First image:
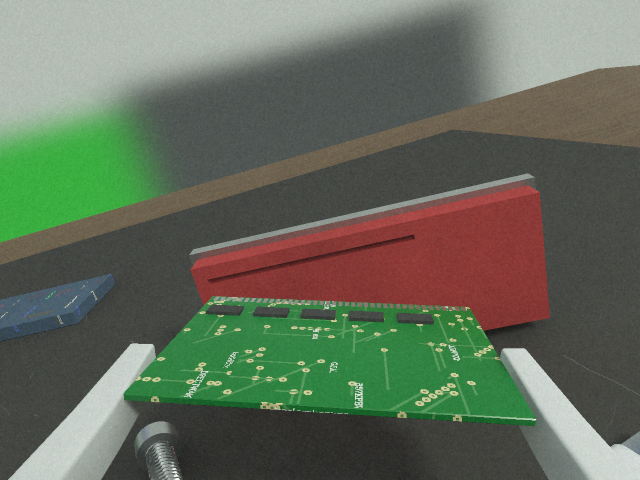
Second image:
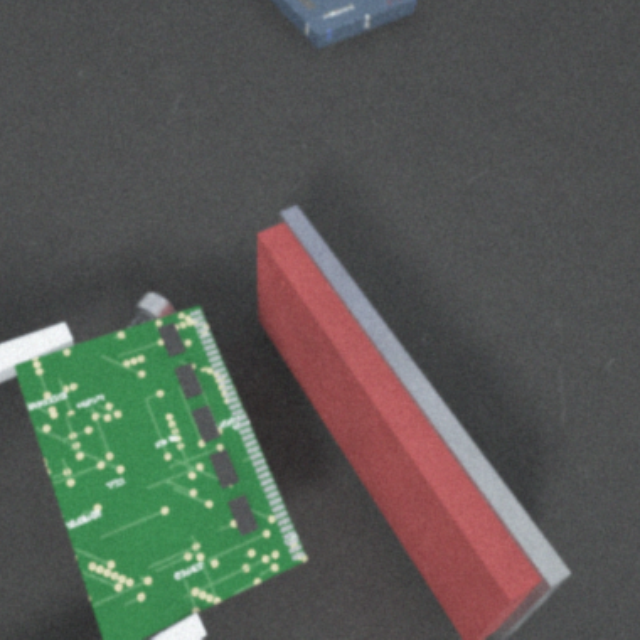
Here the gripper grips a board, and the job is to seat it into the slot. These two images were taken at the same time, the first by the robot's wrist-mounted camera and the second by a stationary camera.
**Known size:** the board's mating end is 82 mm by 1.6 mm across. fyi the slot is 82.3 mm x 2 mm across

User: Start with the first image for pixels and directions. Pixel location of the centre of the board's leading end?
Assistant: (337, 303)
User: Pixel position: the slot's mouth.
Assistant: (309, 259)
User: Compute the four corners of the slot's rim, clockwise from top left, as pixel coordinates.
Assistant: (211, 278), (410, 235), (411, 240), (212, 283)
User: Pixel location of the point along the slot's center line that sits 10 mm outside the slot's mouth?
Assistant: (308, 270)
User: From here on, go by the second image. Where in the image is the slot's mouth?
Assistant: (327, 348)
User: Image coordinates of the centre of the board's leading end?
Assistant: (250, 425)
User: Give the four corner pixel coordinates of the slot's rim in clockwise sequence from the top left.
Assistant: (267, 258), (399, 451), (398, 454), (267, 261)
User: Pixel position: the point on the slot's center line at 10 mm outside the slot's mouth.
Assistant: (300, 362)
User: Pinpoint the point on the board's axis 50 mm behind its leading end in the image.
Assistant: (87, 489)
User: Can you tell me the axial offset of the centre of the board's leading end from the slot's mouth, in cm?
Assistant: 3.29 cm
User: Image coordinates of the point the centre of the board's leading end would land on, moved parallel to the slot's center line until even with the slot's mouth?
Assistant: (343, 378)
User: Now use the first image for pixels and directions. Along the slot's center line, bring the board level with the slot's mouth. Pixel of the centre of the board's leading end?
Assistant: (336, 263)
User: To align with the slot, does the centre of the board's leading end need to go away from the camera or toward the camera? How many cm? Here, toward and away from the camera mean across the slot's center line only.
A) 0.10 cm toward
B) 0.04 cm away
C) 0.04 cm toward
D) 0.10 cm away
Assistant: A
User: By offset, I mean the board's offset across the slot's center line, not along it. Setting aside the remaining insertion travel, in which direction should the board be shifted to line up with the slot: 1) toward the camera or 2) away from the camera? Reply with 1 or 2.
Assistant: 1
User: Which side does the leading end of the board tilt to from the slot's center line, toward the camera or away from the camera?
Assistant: Away
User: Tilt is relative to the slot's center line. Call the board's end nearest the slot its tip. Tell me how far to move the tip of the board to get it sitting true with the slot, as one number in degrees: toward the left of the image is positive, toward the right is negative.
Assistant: 4°
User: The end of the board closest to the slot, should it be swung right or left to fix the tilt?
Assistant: It should be swung left.
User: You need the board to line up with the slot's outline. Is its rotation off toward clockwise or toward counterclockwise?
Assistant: It's off toward clockwise.
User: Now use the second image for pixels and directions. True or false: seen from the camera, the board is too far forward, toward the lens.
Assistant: True
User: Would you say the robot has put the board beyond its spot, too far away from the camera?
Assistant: No
